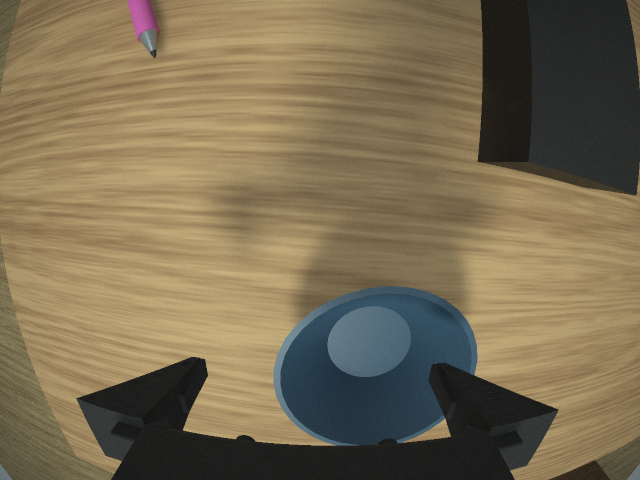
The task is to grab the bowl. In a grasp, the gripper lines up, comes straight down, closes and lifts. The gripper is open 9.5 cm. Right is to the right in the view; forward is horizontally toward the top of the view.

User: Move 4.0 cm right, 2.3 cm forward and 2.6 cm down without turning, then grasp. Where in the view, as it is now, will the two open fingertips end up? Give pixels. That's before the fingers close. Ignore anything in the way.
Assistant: [302, 298] and [492, 296]

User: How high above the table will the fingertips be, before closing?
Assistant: 3.7 cm

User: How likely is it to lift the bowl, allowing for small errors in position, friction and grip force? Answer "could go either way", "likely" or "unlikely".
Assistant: unlikely

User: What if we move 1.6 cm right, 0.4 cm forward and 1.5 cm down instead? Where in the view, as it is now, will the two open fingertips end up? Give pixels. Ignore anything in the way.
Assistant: [248, 342] and [452, 342]
